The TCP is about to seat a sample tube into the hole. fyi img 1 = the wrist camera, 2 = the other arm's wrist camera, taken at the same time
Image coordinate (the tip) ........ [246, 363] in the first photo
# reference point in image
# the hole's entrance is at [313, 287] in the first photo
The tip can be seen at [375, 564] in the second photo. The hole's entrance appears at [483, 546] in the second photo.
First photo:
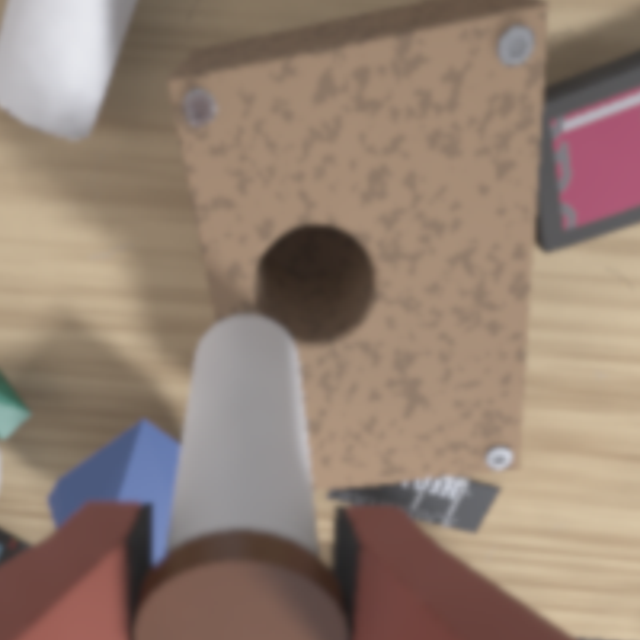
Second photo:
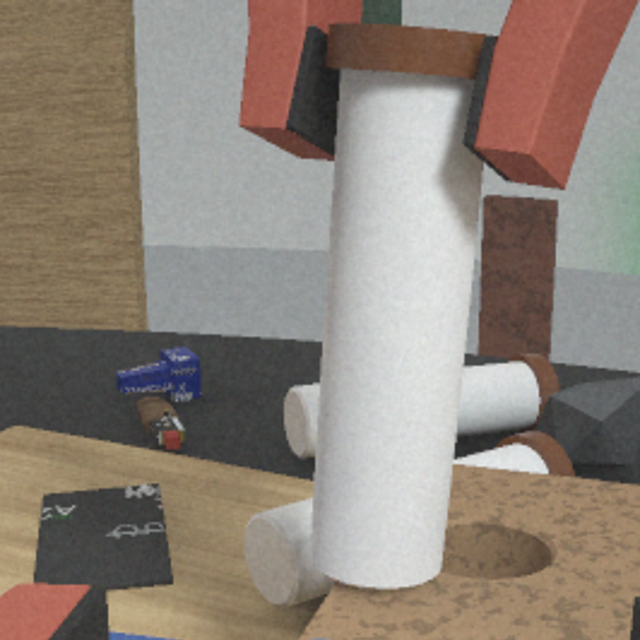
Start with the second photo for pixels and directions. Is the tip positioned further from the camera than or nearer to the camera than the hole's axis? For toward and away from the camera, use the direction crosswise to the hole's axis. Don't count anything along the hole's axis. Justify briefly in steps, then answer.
The second photo: tip at [375, 564], hole at [483, 546]
The first photo: tip at [246, 363], hole at [313, 287]
Let g be the gap along the axis, d the offset away from the second photo's camera, and s the offset to the right in the second photo
s ≈ -20.3 mm
In the second photo it looks -4.4 mm out along the axis: 0.91 g + 0.41 d + 0.02 s = -4.4
In the first photo it looks 16.4 mm out along the axis: 0.35 g - 0.89 d - 0.28 s = 16.4
Solving: g = 0.9 mm, d = -11.7 mm
=> nearer
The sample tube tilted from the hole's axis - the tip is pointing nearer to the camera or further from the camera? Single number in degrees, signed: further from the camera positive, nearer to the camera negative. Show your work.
Tip at [375, 564]
50 mm back along its center line: [398, 295]
If it were straight, that would be at [377, 295]
The difference has a component of 1.5 px further from the camera
At about 1.24 px/mm, that's 1.5 / 1.24 = 1.2 mm
Its tail end leans asin(1.2 / 50) = 1° that way, so its tip points nearer to the camera
=> -1
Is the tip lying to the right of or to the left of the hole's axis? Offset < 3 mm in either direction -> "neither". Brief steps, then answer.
Tip at [375, 564], hole at [483, 546]
Gap along the axis ≈ 0.9 mm
Pushed straight in, it lands at [375, 568]
Its miss has a component of 107.8 px to the left
Scale that way ≈ 5.31 px/mm
Offset = 107.8 / 5.31 = 20.3 mm
=> left
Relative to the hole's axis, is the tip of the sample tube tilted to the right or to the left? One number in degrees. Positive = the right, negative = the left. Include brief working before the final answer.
Tip at [375, 564]
50 mm back along its center line: [398, 295]
If it were straight, that would be at [377, 295]
The difference has a component of 20.1 px to the right
At about 5.97 px/mm, that's 20.1 / 5.97 = 3.4 mm
Its tail end leans asin(3.4 / 50) = 4° that way, so its tip points to the left
=> -4
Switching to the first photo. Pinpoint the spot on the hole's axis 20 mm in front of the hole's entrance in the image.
[314, 324]
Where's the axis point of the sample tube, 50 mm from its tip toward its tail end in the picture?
[244, 474]
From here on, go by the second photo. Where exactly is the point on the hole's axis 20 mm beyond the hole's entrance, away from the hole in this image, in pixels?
[488, 448]
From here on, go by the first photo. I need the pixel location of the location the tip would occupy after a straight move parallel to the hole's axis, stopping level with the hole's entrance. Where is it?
[246, 362]
